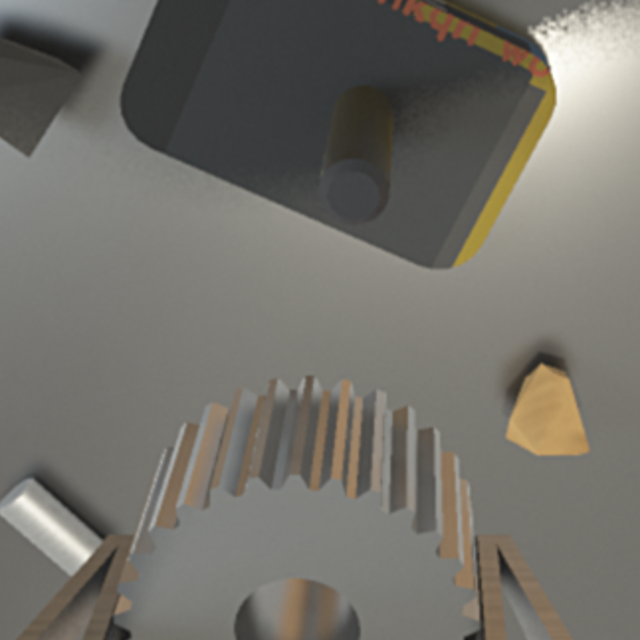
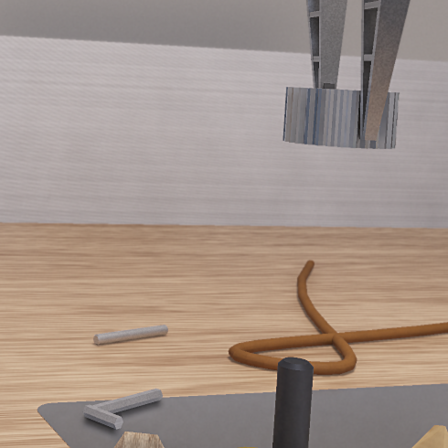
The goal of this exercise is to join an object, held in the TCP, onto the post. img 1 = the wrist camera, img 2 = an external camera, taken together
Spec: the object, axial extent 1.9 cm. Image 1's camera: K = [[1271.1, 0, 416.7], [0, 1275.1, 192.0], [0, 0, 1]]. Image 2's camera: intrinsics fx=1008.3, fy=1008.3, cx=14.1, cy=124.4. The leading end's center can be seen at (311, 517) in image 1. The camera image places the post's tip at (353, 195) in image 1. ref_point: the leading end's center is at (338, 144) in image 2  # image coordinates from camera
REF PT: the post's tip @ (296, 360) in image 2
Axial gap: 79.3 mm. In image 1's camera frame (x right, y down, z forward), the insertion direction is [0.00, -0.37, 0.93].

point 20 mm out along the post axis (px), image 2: (299, 306)
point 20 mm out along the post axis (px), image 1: (347, 242)
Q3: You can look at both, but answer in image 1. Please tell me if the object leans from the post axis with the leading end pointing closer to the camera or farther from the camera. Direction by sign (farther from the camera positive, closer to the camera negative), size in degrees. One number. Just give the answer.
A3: 0
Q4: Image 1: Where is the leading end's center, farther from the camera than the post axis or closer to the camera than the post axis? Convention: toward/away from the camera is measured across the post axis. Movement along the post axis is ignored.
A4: farther
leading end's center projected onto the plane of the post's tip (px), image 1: (346, 245)
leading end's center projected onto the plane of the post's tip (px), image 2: (323, 362)
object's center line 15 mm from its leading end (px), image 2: (341, 102)
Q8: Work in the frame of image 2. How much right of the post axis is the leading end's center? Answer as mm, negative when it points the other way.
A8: 9
